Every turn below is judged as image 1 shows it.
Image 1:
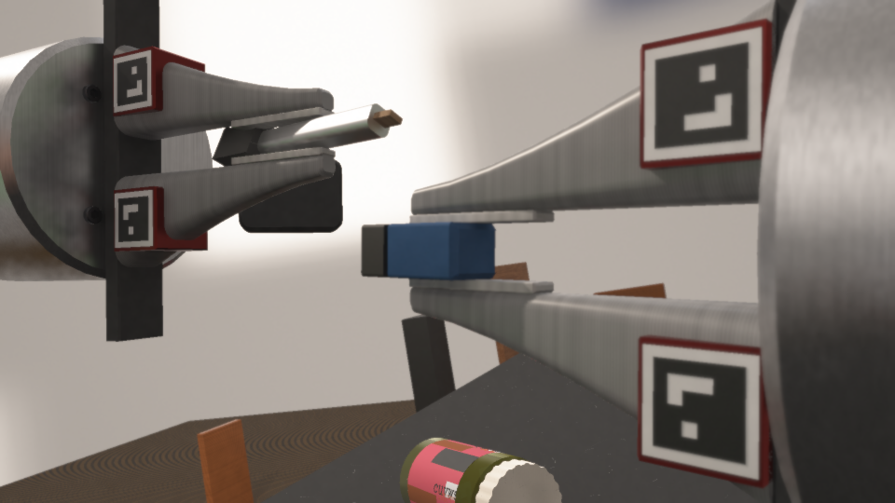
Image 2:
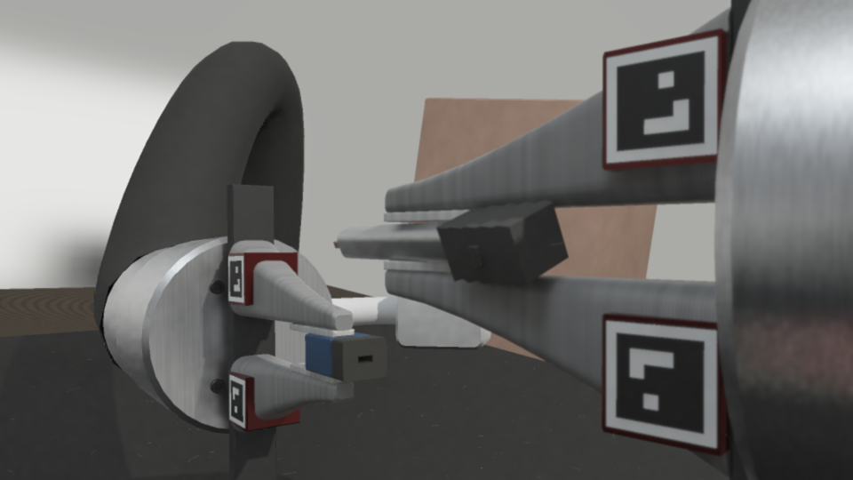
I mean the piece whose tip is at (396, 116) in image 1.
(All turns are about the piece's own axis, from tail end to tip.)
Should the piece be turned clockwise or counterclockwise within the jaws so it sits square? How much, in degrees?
counterclockwise, 23°
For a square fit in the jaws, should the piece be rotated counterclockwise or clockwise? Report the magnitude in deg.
counterclockwise, 23°
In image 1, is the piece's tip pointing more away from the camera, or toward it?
toward
